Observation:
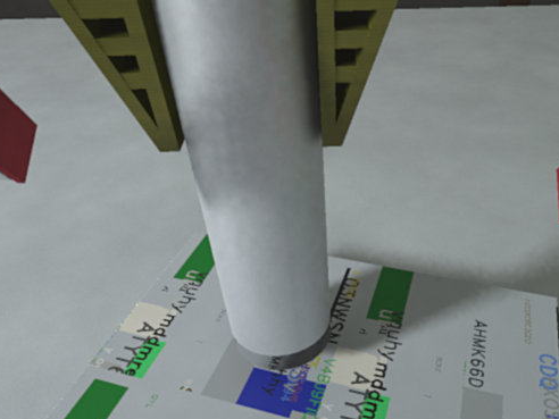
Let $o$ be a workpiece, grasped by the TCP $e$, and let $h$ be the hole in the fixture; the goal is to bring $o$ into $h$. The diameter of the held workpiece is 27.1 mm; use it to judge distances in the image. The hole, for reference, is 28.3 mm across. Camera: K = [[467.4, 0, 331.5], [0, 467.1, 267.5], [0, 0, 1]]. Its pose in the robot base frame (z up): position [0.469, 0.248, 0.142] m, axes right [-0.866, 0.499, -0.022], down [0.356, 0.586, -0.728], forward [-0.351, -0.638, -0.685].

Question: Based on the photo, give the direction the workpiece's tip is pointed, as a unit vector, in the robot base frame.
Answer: [0.02, 0.05, -1.00]
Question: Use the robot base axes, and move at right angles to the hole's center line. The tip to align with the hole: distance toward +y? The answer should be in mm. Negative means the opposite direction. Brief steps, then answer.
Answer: Move to the right ≈ 0.2 mm, along [-0.94, 0.33, 0.00]
Move away from the viewer ≈ 4.0 mm, along [-0.33, -0.94, 0.00]
y: 0.2 × 0.33 + 4.0 × -0.94 = -3.7 mm
=> -3.7
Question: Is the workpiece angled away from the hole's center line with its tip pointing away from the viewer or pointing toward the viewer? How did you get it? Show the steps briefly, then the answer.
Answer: If it were straight, the workpiece would be seen about 41° from end-on
It's seen about 44° from end-on
Its tail end leans 44 - 41 = 3° away from the viewer, so its tip points toward the viewer
=> Toward
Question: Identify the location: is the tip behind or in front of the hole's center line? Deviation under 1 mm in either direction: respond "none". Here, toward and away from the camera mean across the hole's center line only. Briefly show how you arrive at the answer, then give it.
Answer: Tip at (281, 321), hole at (283, 329)
Gap along the axis ≈ 8.2 mm
Pushed straight in, it lands at (284, 340)
Its miss has a component of 10.8 px toward the viewer
Scale that way ≈ 2.68 px/mm
Offset = 10.8 / 2.68 = 4.0 mm
=> In front
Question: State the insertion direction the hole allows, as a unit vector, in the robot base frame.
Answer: [0.00, 0.00, -1.00]
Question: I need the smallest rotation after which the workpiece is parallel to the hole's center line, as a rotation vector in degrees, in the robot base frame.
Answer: [-3, 1, 0]
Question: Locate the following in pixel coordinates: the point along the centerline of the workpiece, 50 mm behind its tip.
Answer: (257, 154)
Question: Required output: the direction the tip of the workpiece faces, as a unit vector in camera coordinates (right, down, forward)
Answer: [0.03, 0.77, 0.64]
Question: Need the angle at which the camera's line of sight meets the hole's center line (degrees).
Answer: 40°
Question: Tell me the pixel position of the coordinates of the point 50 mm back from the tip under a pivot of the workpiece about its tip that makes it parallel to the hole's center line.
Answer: (257, 161)
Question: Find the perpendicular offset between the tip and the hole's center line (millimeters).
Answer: 4.0 mm
